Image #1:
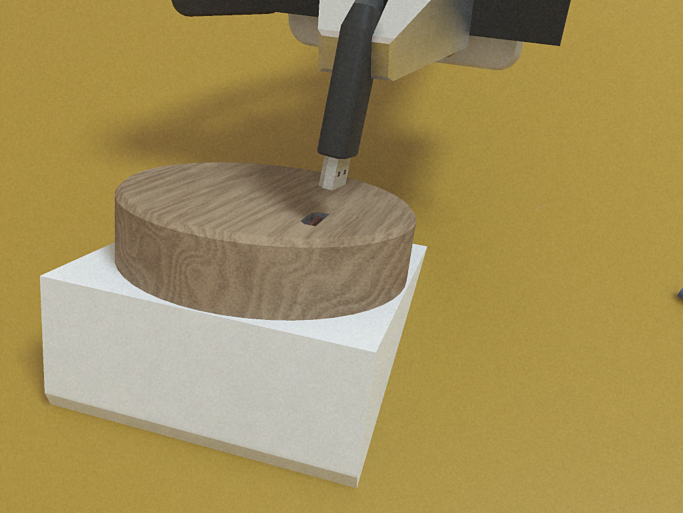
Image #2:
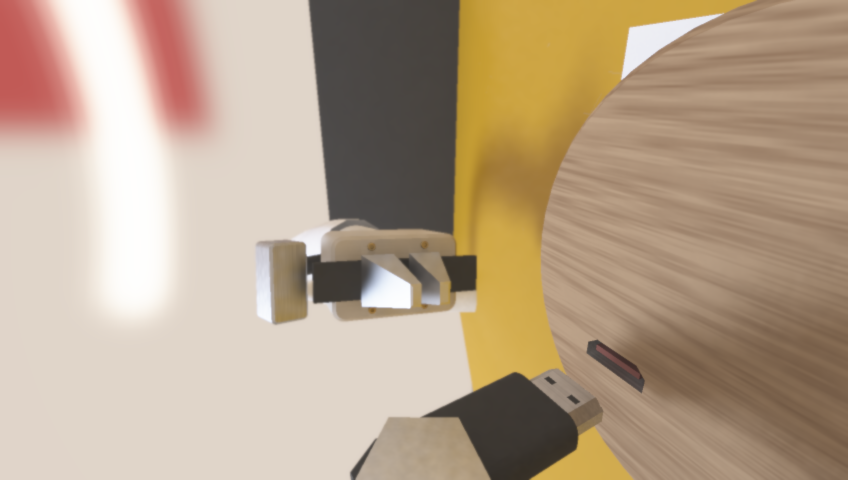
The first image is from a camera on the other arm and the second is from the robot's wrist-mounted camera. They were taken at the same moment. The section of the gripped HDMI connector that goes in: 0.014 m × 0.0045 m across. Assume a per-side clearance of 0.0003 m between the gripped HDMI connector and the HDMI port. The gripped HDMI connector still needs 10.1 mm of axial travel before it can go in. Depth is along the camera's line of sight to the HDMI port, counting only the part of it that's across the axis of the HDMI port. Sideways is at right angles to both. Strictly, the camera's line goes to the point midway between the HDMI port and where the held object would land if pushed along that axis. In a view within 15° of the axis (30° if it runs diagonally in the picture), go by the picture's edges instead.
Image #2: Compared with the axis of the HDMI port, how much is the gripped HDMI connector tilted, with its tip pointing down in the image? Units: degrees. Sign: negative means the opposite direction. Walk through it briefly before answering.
Tip at [575, 390]
20 mm back along its center line: [499, 431]
If it were straight, that would be at [495, 420]
The difference has a component of 11.7 px down in the image
At about 5.9 px/mm, that's 11.7 / 5.9 = 2.0 mm
Its back end leans asin(2.0 / 20) = 6° that way, so its tip points up in the image
Final answer: -6
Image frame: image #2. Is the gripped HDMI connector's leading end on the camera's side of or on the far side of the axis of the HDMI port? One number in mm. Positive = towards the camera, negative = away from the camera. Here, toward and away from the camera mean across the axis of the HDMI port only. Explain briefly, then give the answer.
Image #2: tip at [575, 390], HDMI port at [614, 362]
Image #1: tip at [331, 186], HDMI port at [314, 218]
Let g be the gap along the axis, d the offset away from image #2's camera, and s the offset downward in image #2
s ≈ 2.4 mm
In image #2 it looks 9.5 mm out along the axis: 0.74 g + 0.68 d - 0.01 s = 9.5
In image #1 it looks 9.4 mm out along the axis: 0.96 g - 0.22 d + 0.15 s = 9.4
Solving: g = 10.1 mm, d = 3.0 mm
Final answer: -3.0
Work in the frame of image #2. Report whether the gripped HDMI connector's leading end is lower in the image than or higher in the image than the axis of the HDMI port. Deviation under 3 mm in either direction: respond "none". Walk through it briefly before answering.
Tip at [575, 390], HDMI port at [614, 362]
Gap along the axis ≈ 10.1 mm
Pushed straight in, it lands at [610, 376]
Its miss has a component of 12.3 px down in the image
Scale that way ≈ 5.12 px/mm
Offset = 12.3 / 5.12 = 2.4 mm
Final answer: none
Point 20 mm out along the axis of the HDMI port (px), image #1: [321, 148]
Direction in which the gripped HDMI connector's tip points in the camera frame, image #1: [-0.20, 0.94, 0.27]
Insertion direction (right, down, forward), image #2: [0.91, -0.15, 0.39]
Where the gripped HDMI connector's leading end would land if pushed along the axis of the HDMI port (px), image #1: [327, 220]
